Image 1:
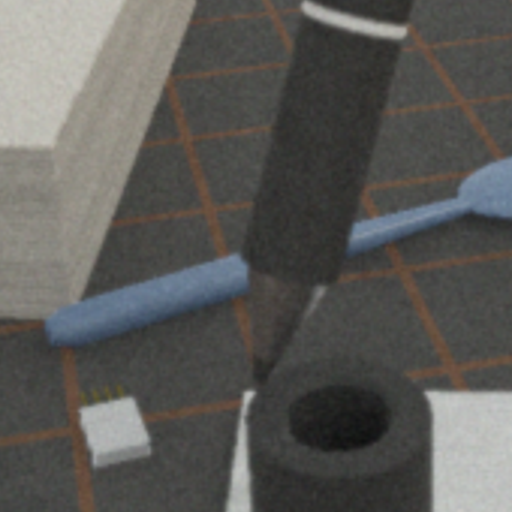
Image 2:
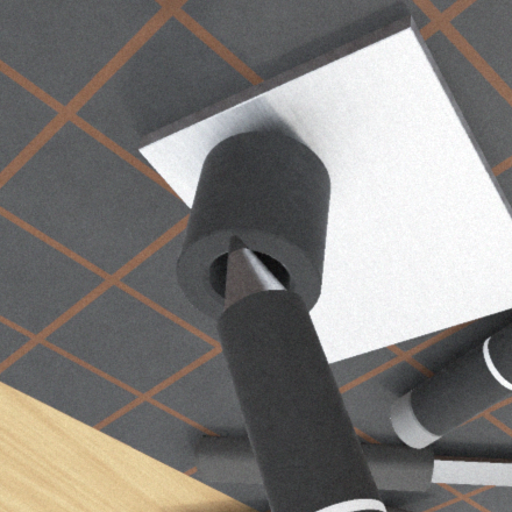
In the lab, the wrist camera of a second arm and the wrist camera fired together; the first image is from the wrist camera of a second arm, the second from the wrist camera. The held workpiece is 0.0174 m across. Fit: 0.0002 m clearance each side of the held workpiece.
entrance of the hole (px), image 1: (338, 412)
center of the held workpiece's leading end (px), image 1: (258, 382)
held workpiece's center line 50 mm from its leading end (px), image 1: (332, 102)
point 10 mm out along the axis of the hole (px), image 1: (337, 363)
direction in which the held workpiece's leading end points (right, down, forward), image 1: [-0.25, 0.96, 0.16]
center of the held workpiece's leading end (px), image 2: (233, 238)
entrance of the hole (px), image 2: (248, 283)
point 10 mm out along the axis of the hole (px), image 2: (242, 318)
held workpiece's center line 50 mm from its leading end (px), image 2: (308, 452)
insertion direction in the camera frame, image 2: [0.03, -0.74, 0.68]
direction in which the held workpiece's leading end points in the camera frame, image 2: [-0.34, -0.76, 0.55]
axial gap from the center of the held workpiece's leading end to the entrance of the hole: 1.7 mm
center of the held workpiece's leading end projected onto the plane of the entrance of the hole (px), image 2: (235, 232)
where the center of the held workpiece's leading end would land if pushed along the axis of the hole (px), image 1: (259, 390)

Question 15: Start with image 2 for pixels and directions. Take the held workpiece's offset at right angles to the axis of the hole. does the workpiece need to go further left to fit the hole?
no

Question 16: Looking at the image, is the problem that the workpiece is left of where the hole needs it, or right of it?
It's left of it.

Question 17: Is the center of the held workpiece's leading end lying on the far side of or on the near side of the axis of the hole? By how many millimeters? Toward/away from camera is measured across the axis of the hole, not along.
near side, 14.1 mm

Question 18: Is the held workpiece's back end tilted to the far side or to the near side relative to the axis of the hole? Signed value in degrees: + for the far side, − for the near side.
1.0

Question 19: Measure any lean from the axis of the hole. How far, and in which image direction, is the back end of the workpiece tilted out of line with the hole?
22.5° to the right

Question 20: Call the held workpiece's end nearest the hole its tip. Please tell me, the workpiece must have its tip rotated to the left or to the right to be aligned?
To the right.

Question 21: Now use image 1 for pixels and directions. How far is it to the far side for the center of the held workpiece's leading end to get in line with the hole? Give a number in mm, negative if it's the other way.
-6.9

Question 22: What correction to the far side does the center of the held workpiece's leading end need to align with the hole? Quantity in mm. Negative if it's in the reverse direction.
-6.9
